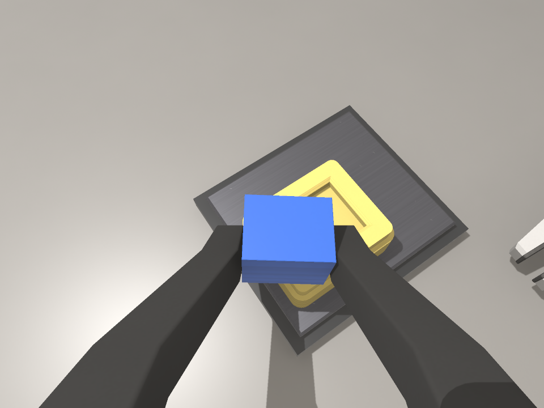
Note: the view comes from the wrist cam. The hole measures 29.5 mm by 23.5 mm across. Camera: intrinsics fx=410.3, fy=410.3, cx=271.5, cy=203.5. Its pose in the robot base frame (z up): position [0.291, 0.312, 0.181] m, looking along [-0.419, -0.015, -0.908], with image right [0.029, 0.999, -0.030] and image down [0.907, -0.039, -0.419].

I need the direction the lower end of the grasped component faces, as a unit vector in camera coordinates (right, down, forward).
[-0.06, 0.46, 0.89]
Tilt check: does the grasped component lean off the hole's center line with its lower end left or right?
Left
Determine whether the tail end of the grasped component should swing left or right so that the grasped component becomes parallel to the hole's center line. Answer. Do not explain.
Left
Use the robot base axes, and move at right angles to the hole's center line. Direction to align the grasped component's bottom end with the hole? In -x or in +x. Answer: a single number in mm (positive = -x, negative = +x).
+16.2
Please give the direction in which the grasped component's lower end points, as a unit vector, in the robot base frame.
[0.05, -0.09, -0.99]
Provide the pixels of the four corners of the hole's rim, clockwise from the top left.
[270, 218], [330, 180], [367, 224], [305, 266]
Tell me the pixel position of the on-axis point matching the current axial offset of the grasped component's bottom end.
[320, 209]
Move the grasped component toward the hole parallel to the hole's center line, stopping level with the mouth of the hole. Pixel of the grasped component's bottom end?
[282, 262]
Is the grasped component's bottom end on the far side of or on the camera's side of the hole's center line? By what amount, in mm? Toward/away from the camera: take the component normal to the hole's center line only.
Camera's side, 18.3 mm
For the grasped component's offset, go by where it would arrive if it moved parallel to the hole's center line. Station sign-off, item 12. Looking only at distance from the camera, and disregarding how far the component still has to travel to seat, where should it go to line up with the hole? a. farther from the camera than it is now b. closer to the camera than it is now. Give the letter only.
a
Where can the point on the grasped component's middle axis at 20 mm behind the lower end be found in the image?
[288, 230]
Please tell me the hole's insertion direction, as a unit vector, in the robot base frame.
[0.00, 0.00, -1.00]
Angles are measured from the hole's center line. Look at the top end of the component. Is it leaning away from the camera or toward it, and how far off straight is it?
Away from the camera, 3 degrees
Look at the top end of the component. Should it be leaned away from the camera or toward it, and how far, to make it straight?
Toward the camera, 3 degrees
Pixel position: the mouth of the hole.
[318, 221]
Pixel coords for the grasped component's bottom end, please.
[282, 253]
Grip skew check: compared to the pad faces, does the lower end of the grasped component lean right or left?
Left
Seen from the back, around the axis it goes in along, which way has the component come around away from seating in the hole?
Clockwise
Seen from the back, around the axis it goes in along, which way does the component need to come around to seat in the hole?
Counterclockwise
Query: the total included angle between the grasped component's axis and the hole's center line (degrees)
6°
